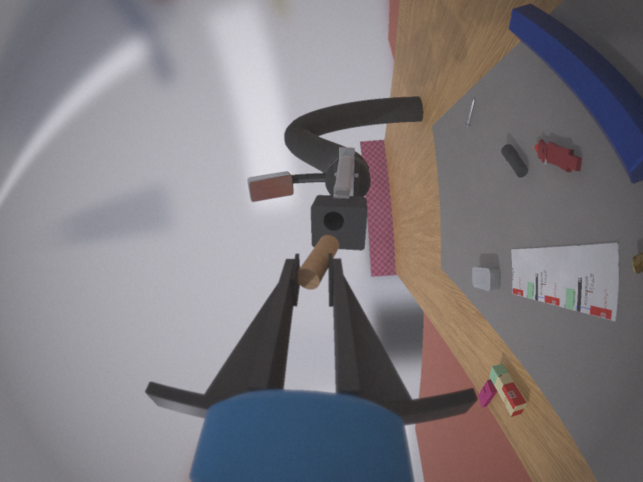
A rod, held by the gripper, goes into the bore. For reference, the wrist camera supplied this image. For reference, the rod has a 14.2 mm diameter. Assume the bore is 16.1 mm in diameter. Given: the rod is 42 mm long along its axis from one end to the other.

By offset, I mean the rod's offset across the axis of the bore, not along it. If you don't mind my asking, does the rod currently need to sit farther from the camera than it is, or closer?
closer
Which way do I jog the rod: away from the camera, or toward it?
toward
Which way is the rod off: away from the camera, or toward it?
away
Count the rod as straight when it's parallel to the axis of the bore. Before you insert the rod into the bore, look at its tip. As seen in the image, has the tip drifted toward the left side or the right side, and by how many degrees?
The right side, 9.9 degrees
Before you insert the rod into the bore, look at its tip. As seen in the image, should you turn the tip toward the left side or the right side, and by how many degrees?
The left side, 9.9 degrees
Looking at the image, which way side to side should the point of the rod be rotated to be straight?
Left
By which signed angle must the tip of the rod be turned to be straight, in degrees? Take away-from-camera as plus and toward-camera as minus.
+2.6°
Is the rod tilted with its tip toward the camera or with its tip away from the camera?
It's tilted 2.6° with its tip toward the camera.
